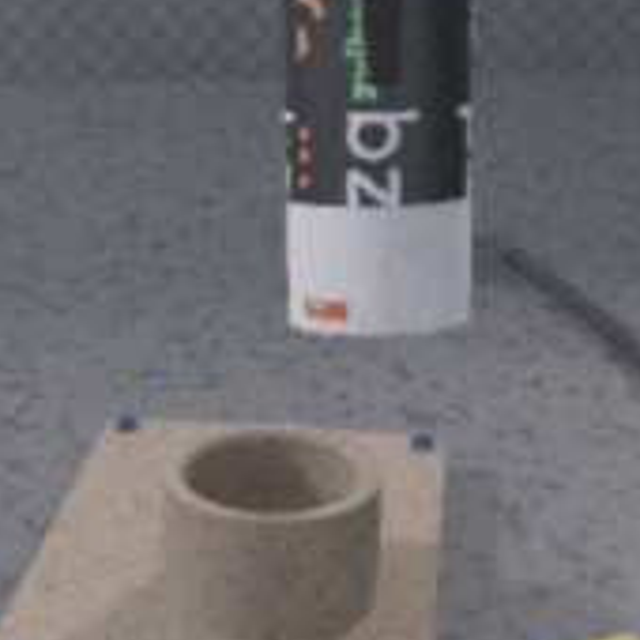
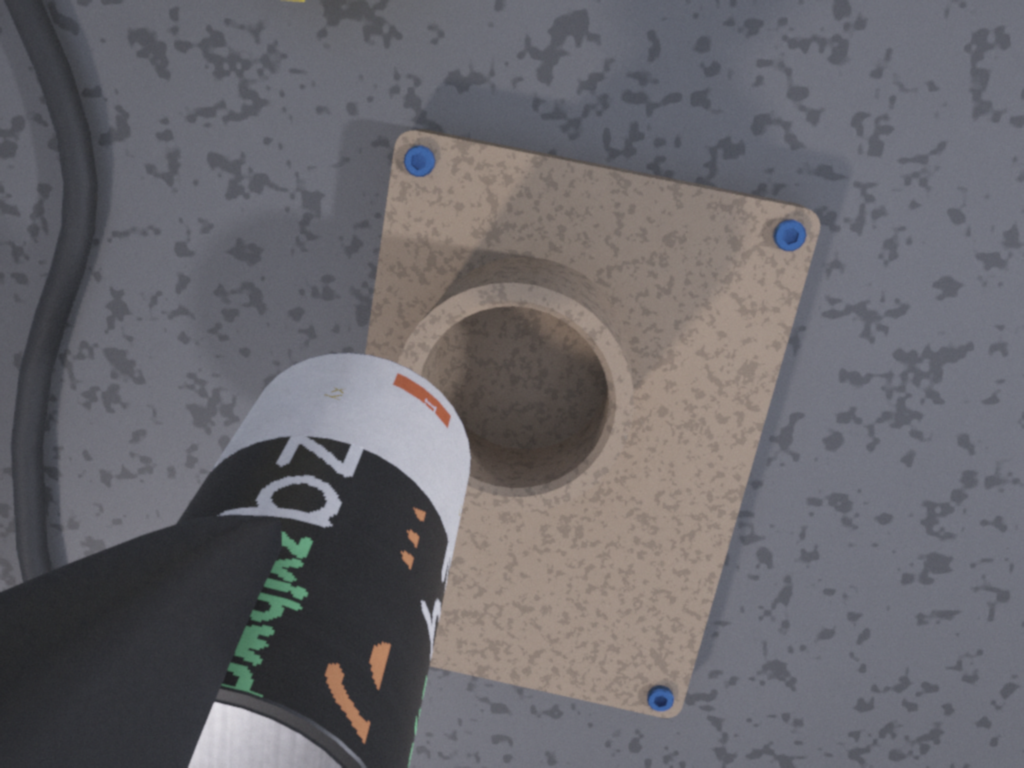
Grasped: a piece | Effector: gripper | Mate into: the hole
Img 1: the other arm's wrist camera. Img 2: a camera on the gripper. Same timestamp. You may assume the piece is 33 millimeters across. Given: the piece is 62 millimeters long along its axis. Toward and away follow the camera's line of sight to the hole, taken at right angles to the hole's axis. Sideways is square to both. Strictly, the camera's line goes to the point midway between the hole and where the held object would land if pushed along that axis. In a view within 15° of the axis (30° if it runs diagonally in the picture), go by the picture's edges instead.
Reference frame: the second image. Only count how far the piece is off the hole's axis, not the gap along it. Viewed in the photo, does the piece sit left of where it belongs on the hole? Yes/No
Yes
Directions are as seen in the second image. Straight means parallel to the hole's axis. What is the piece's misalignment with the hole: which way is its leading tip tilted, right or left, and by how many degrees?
Left, 6.2 degrees
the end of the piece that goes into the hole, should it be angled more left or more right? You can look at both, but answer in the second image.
right
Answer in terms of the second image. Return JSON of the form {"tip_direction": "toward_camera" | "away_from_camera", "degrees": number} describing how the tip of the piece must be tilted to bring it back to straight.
{"tip_direction": "away_from_camera", "degrees": 8.9}
